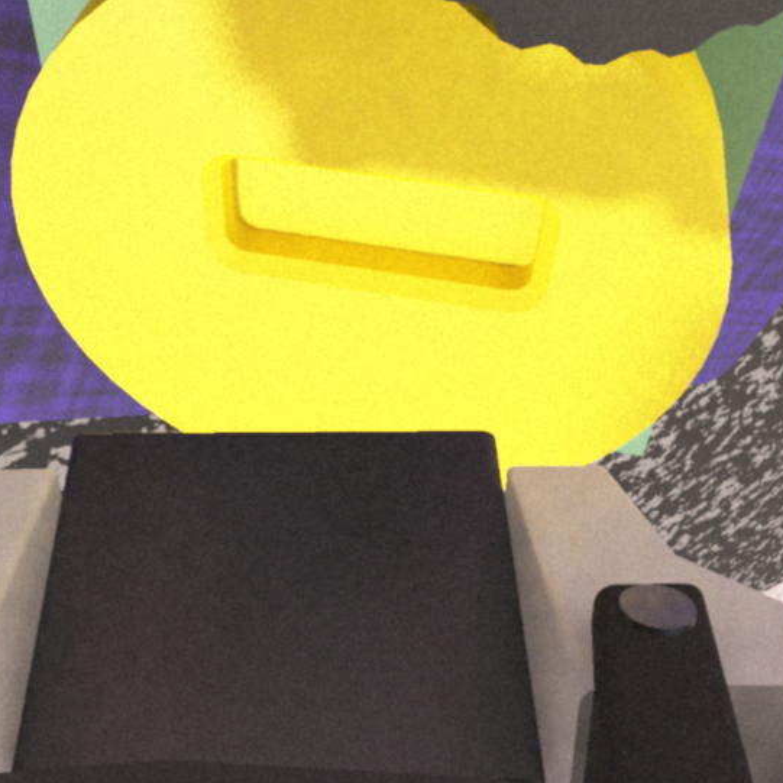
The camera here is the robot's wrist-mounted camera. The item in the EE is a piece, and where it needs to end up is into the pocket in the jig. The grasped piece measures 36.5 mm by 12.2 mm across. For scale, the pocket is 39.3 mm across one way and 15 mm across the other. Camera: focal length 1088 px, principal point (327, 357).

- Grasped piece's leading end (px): (286, 470)
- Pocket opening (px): (374, 236)
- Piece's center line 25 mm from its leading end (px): (281, 744)
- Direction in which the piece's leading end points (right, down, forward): [-0.01, -0.74, 0.67]
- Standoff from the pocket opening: 43 mm
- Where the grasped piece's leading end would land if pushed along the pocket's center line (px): (369, 177)
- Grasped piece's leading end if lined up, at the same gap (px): (297, 527)
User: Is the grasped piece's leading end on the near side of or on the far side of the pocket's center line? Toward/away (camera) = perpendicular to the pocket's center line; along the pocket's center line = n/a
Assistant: Near side
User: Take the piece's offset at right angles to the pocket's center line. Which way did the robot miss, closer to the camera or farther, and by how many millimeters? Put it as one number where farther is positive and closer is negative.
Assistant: -8 mm
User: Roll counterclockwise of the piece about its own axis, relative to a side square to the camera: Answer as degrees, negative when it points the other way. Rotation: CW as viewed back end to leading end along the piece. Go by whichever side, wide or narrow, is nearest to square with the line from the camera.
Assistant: 2
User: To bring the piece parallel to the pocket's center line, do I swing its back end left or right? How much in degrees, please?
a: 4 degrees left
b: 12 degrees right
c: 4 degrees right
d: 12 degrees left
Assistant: d
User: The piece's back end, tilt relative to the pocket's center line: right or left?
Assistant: Right
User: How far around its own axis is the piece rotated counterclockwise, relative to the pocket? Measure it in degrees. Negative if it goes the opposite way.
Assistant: 1
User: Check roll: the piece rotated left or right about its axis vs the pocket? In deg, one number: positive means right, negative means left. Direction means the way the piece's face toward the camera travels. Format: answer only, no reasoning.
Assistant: -1
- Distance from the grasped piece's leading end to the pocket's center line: 9 mm
